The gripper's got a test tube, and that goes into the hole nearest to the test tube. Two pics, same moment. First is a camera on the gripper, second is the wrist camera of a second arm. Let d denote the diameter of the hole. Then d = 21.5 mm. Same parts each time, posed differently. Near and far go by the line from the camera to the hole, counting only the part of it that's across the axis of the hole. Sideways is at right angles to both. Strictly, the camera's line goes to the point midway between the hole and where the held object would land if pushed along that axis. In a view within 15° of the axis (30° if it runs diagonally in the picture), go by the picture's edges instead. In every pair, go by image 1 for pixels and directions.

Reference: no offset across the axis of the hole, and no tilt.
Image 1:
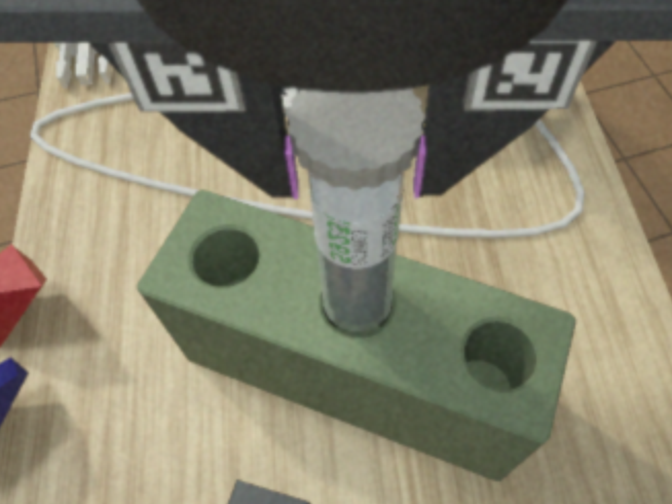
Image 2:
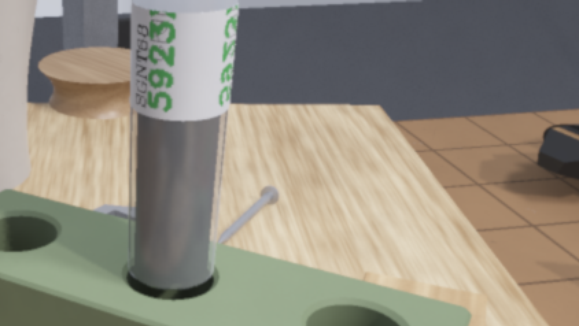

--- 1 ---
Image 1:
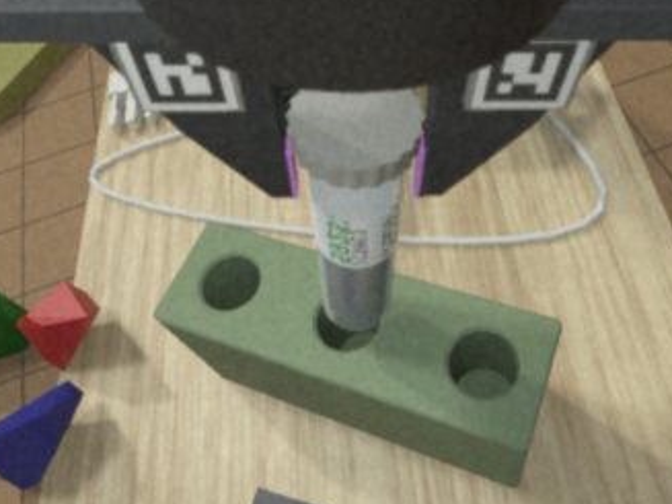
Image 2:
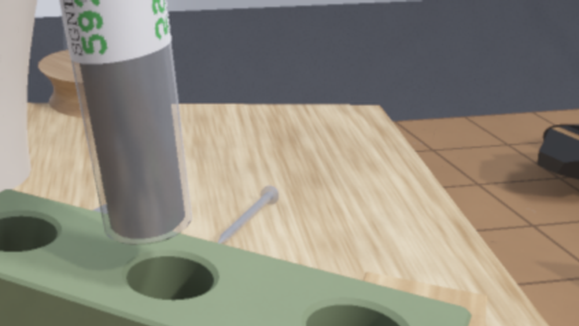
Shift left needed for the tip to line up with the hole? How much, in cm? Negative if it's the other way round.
0.53
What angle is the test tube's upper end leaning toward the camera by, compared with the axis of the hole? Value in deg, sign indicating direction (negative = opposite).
4.4
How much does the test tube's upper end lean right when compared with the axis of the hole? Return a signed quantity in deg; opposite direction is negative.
9.0
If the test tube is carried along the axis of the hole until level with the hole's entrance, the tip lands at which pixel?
(364, 317)
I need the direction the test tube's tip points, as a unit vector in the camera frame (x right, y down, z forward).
[-0.01, 0.50, 0.87]

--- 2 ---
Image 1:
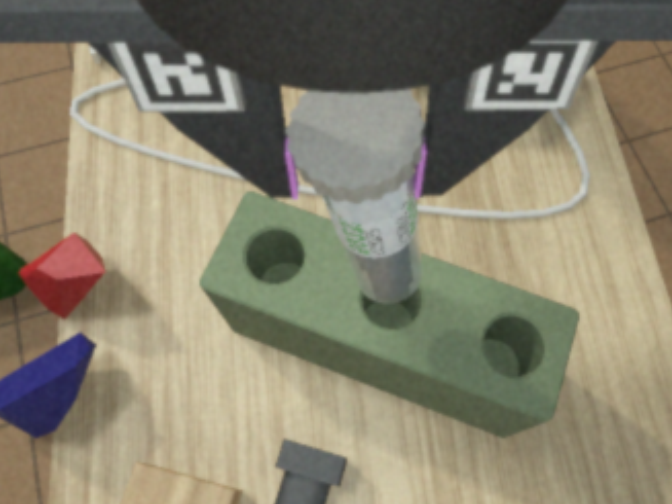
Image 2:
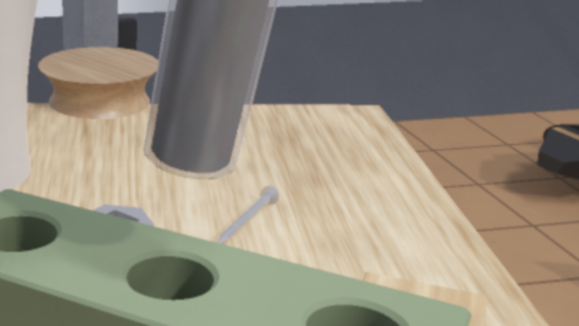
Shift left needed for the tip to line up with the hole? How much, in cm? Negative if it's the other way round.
-0.27
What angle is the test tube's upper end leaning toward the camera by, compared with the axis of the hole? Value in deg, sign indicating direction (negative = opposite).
2.0
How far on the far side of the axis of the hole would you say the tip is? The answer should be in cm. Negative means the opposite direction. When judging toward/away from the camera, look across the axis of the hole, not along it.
-0.09
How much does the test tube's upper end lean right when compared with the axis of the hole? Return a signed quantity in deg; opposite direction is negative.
-7.5
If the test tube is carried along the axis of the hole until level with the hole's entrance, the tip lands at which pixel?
(384, 299)
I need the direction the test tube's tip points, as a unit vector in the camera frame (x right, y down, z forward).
[0.11, 0.36, 0.93]

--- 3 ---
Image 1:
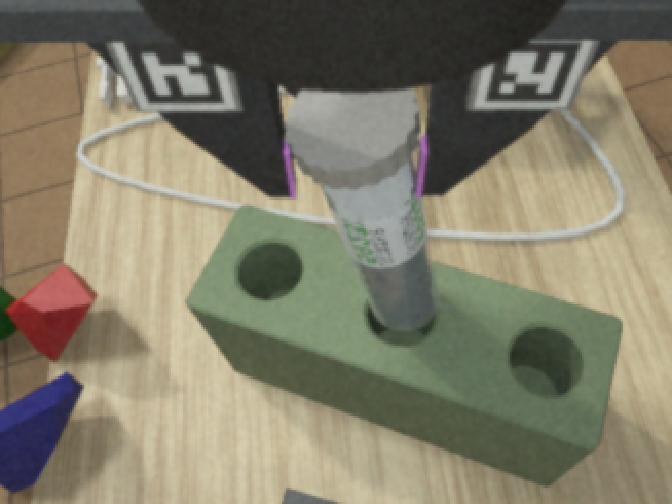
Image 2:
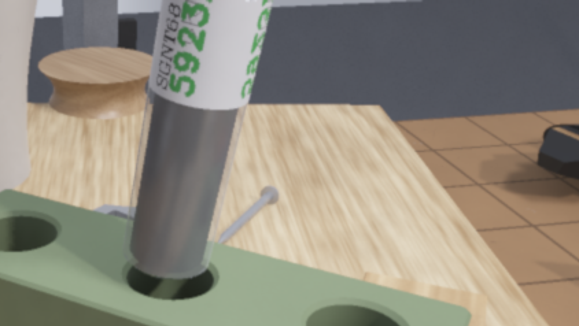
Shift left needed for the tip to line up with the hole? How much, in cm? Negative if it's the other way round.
0.13
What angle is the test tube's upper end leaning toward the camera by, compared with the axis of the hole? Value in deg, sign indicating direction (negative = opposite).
-0.1
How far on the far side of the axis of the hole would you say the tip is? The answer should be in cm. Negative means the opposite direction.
0.14
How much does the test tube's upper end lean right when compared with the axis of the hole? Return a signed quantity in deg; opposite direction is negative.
-7.4
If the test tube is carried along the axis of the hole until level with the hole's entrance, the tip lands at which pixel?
(405, 307)
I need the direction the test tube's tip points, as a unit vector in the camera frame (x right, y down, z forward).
[0.18, 0.50, 0.85]
